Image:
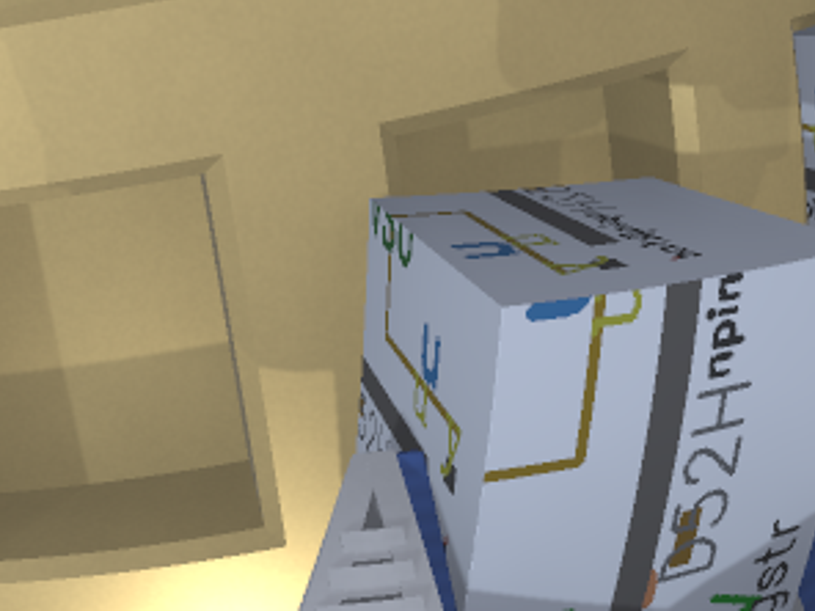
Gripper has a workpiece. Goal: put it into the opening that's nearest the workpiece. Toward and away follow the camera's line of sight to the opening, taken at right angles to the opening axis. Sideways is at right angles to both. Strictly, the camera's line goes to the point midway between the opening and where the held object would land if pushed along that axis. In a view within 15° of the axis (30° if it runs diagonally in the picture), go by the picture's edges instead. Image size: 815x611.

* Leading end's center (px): (505, 374)
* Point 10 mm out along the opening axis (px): (610, 318)
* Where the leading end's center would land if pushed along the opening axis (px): (500, 369)
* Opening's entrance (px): (568, 291)
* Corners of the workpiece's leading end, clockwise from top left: (369, 198), (651, 176), (609, 510), (347, 550)

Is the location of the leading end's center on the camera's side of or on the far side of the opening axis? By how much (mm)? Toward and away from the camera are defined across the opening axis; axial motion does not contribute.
Camera's side, 0.3 mm

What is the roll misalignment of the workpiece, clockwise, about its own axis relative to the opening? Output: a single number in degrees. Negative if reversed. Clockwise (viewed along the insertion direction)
10

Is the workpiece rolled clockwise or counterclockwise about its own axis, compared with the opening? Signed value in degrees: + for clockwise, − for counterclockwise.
10

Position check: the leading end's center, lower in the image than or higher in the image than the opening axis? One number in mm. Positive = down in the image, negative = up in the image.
11.1

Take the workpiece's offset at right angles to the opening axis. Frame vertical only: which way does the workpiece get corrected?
Toward the top

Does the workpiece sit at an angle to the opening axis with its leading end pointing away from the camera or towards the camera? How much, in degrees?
0°
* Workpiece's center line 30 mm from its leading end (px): (638, 505)
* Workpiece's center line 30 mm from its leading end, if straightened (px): (638, 505)
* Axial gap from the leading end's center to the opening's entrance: 1.5 mm
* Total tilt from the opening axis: 0°
